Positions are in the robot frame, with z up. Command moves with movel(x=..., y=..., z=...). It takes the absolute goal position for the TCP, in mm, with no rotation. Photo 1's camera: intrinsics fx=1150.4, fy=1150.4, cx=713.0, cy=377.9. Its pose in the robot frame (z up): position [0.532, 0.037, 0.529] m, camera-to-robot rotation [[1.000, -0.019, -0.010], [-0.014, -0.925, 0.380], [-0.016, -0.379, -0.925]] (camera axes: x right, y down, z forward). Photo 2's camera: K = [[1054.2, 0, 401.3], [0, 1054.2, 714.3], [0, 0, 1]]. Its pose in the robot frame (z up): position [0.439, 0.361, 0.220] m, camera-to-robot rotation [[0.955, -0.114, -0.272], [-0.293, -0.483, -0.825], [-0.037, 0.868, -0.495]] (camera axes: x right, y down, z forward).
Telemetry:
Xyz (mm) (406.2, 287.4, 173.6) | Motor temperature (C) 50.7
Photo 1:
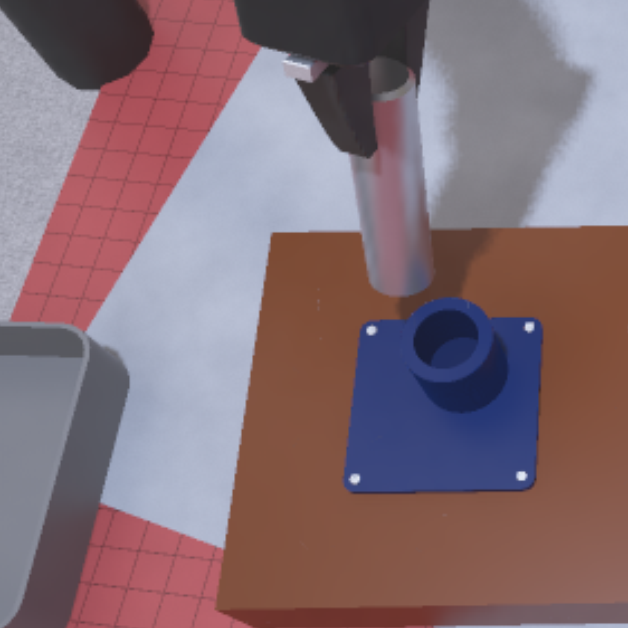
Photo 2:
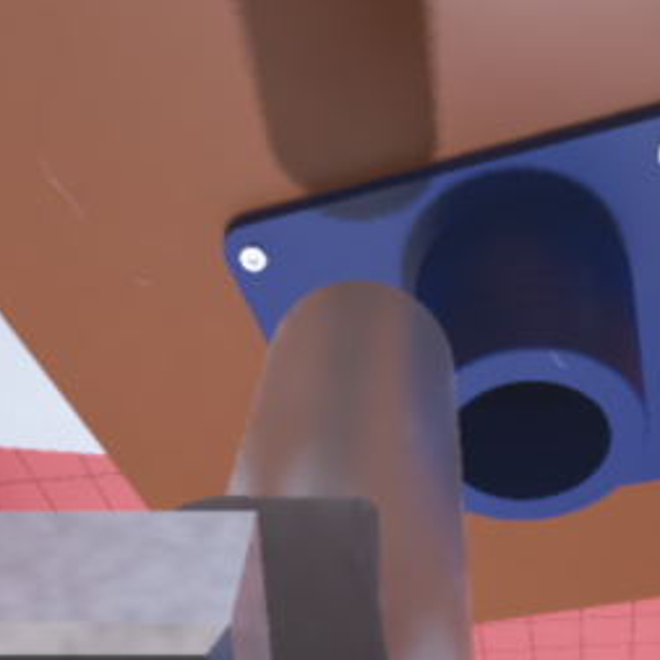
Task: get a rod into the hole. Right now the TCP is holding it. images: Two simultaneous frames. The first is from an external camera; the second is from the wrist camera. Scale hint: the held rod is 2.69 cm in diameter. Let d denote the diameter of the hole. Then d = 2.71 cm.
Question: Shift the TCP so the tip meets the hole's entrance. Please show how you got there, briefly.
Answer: Now at (406.2, 287.4, 173.6)
Move by (19.3, -26.1, -5.4)
x: 406.2 + 19.3 = 425.5
y: 287.4 - 26.1 = 261.3
z: 173.6 - 5.4 = 168.2
Final answer: movel(x=425.5, y=261.3, z=168.2)
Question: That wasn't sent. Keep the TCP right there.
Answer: movel(x=406.2, y=287.4, z=173.6)
